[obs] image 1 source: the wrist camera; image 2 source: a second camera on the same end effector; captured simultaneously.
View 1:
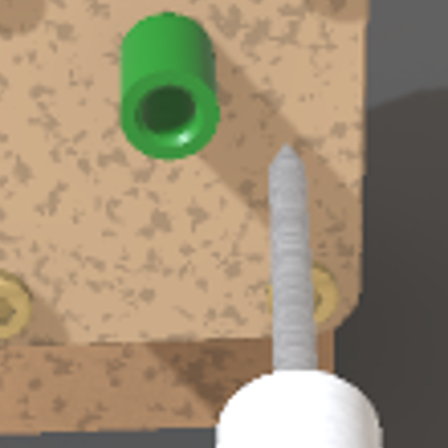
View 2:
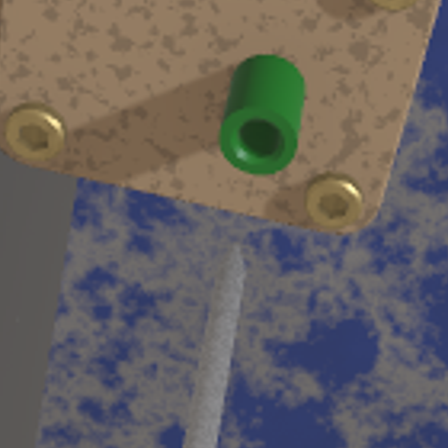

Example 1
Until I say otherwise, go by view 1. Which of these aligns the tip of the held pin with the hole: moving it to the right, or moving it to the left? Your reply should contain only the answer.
Left
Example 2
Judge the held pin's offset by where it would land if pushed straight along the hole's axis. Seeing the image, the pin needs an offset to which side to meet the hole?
The left
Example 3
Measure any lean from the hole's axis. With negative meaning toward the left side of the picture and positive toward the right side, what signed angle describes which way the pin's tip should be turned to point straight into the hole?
-3°
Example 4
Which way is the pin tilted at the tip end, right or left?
Right
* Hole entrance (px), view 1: (169, 115)
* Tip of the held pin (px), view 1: (286, 146)
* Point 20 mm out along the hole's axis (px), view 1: (174, 239)
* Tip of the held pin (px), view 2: (235, 245)
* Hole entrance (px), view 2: (258, 141)
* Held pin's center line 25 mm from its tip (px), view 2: (208, 394)
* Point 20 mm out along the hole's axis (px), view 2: (236, 254)
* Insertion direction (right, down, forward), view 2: [0.02, -0.63, 0.78]
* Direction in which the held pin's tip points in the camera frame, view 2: [0.01, -0.59, 0.81]
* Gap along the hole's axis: 6.0 mm
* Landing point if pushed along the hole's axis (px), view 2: (241, 213)
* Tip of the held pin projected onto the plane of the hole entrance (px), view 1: (281, 111)
